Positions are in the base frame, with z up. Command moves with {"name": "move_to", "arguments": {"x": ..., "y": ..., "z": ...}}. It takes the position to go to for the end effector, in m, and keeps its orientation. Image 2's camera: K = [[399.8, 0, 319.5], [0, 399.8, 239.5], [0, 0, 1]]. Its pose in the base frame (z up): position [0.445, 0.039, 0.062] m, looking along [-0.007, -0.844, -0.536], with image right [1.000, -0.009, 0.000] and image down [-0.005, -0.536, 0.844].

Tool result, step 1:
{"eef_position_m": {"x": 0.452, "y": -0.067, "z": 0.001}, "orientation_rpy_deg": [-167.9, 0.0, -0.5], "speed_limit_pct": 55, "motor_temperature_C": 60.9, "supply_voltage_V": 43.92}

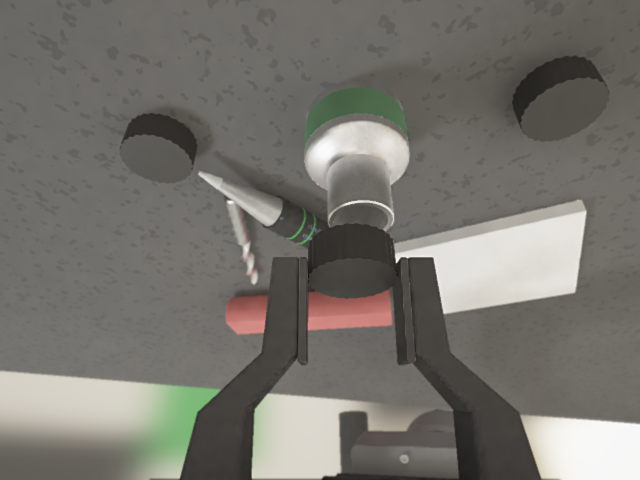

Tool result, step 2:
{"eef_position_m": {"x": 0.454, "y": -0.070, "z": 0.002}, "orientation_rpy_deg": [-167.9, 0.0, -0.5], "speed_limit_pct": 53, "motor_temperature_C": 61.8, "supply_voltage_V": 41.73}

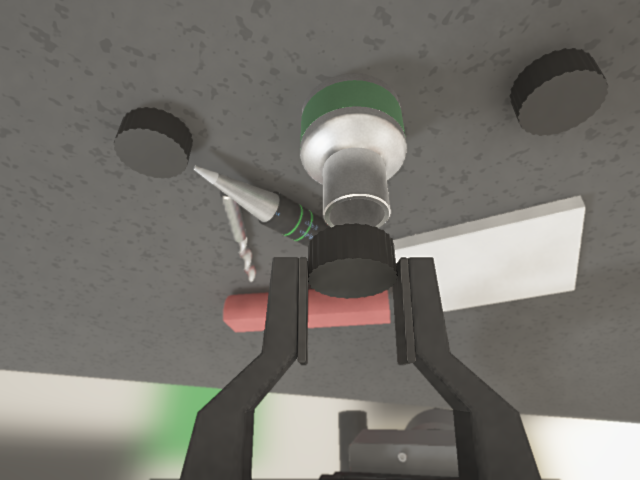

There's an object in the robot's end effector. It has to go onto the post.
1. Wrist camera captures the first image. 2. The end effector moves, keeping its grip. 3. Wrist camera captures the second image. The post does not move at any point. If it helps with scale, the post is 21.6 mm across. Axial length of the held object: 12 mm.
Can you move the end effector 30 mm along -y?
{"name": "move_to", "arguments": {"x": 0.454, "y": -0.100, "z": 0.002}}

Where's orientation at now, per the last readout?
[-167.9, 0.0, -0.5]

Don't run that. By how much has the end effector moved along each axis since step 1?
{"x": 0.002, "y": -0.003, "z": 0.001}
